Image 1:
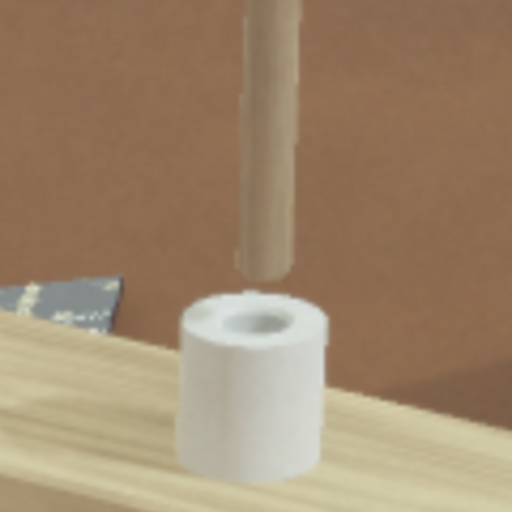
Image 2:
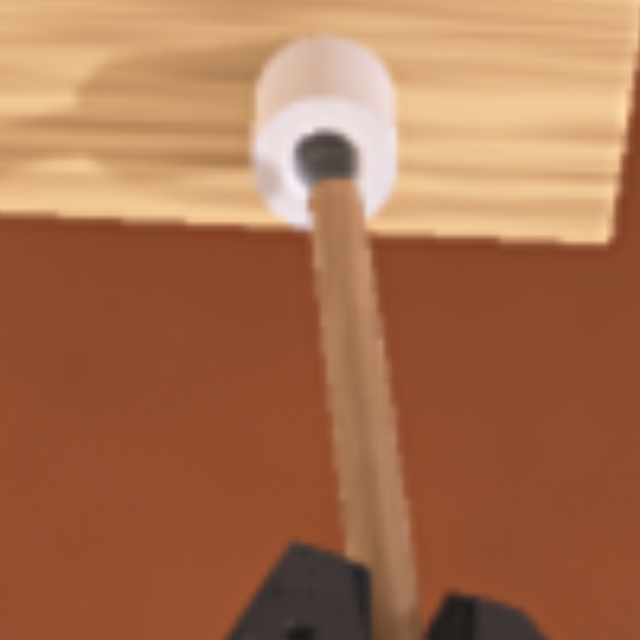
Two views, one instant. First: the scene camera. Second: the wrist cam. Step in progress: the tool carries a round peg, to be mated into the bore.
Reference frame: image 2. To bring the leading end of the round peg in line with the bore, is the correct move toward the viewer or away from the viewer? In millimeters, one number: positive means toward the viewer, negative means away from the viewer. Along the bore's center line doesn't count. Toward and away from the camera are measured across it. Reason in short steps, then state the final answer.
Image 2: tip at x=334, y=197, bore at x=324, y=165
Image 1: tip at x=264, y=269, bore at x=254, y=319
Let g be the gap along the axis, d the offset away from image 2's camera, and s the offset to the right in image 2
s ≈ 0.8 mm
In image 2 it looks 2.5 mm out along the axis: 0.44 g + 0.9 d = 2.5
In image 1 it looks 4.4 mm out along the axis: 0.92 g - 0.35 d - 0.17 s = 4.4
Solving: g = 5.0 mm, d = 0.3 mm
So: 0.3

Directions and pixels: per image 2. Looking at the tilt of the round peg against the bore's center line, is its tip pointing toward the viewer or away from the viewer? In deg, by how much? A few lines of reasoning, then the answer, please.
If it were straight, the round peg would be seen about 27° from end-on
It's seen about 38° from end-on
Its rear end leans 38 - 27 = 11° away from the viewer, so its tip points toward the viewer
So: Toward, 11 degrees

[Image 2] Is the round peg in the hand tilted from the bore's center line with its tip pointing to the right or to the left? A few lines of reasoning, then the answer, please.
Tip at x=334, y=197
30 mm back along its center line: x=366, y=452
If it were straight, that would be at x=335, y=391
The difference has a component of 31.5 px to the right
At about 13.99 px/mm, that's 31.5 / 13.99 = 2.3 mm
Its rear end leans asin(2.3 / 30) = 4° that way, so its tip points to the left
So: Left

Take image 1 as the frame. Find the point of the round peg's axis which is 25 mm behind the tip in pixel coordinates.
x=271, y=22

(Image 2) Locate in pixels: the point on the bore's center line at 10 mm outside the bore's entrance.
x=324, y=221

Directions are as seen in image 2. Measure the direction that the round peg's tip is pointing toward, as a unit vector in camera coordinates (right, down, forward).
[-0.07, -0.74, 0.67]

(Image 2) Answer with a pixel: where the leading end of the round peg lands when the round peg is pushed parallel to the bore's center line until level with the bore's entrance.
x=334, y=169

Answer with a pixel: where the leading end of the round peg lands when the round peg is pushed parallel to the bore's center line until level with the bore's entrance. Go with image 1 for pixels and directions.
x=261, y=322

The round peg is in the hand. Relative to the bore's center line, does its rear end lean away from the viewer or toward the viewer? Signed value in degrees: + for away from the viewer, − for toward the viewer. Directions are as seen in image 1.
-12
